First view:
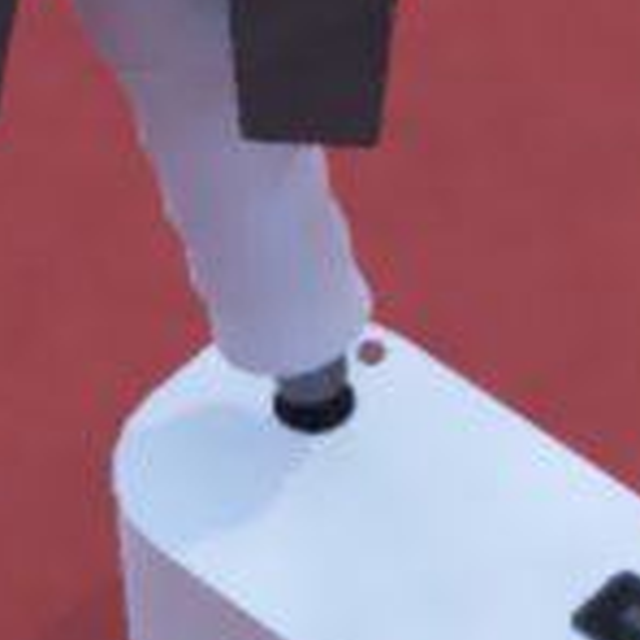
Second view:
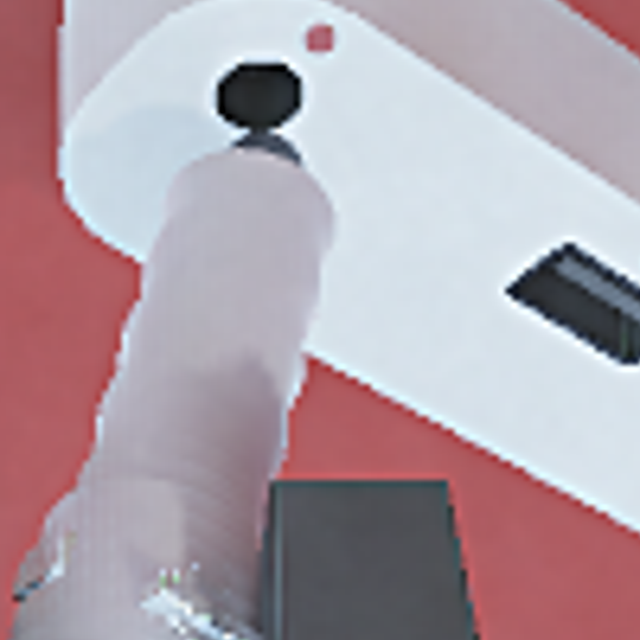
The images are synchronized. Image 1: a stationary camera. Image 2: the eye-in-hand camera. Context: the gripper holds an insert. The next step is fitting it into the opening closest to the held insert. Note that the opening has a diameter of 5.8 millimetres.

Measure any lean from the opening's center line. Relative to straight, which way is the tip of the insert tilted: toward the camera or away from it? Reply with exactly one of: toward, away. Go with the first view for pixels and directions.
toward

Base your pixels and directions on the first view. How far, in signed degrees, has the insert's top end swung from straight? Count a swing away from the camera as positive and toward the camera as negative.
+5°

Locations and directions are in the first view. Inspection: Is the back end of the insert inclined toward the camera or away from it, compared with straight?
The back end is inclined 5° away from the camera.

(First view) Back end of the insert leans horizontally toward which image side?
Left

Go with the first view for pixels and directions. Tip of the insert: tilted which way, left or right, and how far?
12° to the right

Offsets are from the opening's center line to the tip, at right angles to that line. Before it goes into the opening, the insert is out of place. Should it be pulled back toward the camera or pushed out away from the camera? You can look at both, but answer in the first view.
Pushed out

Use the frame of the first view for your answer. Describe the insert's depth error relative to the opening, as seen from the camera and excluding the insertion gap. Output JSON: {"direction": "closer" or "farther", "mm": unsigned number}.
{"direction": "closer", "mm": 1.6}
